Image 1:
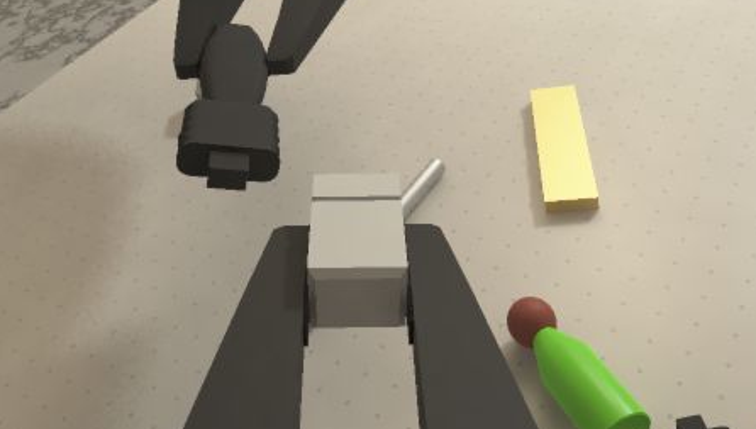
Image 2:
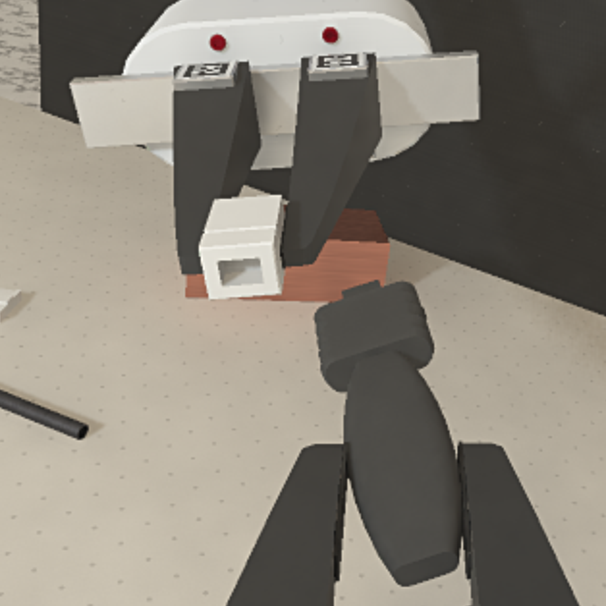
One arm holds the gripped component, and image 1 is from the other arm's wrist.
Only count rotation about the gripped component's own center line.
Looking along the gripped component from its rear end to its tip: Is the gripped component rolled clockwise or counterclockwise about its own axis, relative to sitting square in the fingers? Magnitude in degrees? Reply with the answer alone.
Counterclockwise, 15°
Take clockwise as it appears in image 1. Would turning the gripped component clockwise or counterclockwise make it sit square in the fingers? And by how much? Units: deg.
Counterclockwise, 15°
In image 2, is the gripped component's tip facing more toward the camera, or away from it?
Away
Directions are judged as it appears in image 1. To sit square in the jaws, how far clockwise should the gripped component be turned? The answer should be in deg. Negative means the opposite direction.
-15
